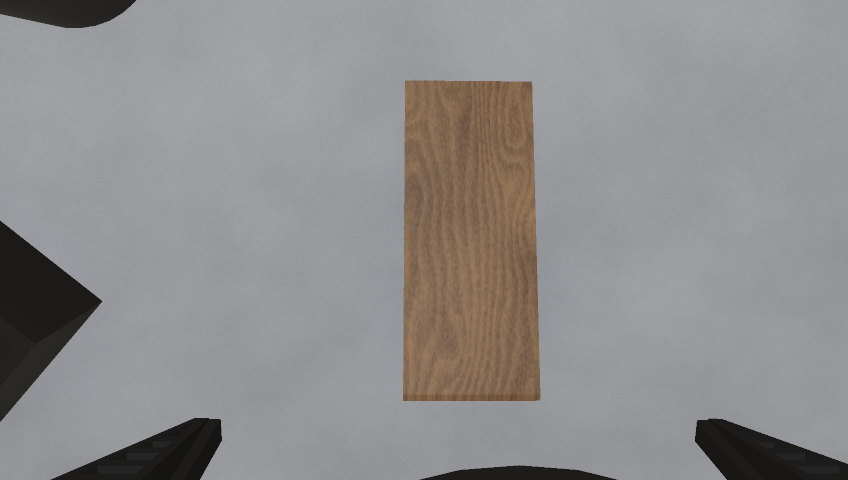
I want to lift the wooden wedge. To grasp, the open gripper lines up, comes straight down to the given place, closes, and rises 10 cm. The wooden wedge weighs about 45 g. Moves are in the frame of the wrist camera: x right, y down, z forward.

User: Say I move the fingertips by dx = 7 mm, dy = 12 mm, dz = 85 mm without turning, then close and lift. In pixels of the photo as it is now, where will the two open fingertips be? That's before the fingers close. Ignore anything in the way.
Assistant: (325, 389) and (610, 390)

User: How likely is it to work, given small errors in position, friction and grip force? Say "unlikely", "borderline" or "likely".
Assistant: unlikely
